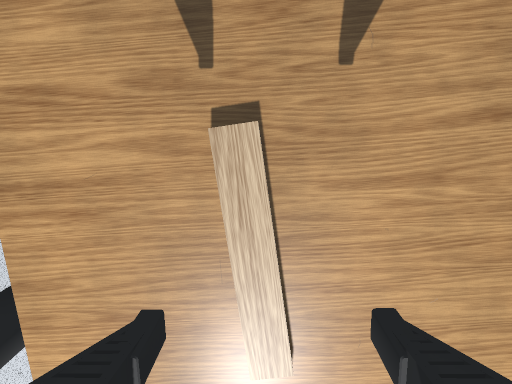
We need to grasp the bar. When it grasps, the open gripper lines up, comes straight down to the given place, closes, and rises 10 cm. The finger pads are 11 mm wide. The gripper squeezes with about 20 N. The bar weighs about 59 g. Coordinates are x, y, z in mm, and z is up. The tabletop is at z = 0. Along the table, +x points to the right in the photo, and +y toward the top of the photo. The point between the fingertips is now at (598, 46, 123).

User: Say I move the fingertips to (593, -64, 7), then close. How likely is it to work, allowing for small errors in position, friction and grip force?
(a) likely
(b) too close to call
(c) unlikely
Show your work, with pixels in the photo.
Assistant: Open fingertips: (210, 363) and (309, 363)
Their height above the table: 7 mm
Way in: clear.
The fingers overlap it by 8 mm from their tips.
Width at the pads: 34 mm
Once gripped, the pads press on it about 5° from head-on.
Weight: about 59 g
Center of mass: (254, 257), 91 mm horizontally from the middle of where it's gripped
The pads can hold that.
Answer: a

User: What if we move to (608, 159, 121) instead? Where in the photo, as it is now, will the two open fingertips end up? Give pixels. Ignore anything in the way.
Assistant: (179, 11) and (424, 4)

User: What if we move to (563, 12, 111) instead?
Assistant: (101, 376) and (278, 377)
